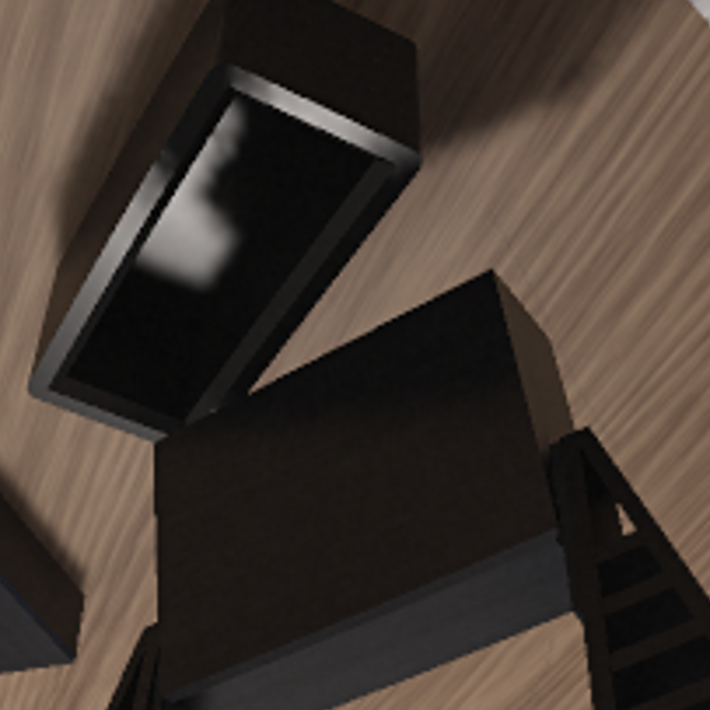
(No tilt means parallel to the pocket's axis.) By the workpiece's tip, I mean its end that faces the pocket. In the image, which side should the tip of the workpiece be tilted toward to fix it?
Right

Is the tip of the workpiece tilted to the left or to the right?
The tip is tilted to the left.

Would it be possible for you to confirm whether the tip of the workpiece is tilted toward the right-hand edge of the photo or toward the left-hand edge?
It is tilted toward the left-hand edge.

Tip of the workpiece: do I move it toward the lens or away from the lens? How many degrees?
Away from the lens, 2°

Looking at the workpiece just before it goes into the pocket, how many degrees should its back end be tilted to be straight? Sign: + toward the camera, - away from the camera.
+2°

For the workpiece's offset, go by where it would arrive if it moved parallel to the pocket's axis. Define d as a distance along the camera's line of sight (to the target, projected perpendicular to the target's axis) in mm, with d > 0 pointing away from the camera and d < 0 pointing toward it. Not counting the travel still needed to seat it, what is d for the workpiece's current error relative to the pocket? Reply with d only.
11.2

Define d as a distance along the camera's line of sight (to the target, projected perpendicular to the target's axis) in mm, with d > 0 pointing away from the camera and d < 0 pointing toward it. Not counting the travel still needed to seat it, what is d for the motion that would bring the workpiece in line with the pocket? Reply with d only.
-11.2

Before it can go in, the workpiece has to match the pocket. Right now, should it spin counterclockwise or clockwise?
counterclockwise

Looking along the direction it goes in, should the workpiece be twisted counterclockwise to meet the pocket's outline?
Yes.

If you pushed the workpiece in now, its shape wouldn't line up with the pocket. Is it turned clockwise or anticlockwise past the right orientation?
It's turned clockwise past it.

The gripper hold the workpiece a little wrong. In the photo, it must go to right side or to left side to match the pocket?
Left side

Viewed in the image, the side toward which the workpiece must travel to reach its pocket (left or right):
Left

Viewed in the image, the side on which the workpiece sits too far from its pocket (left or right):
Right
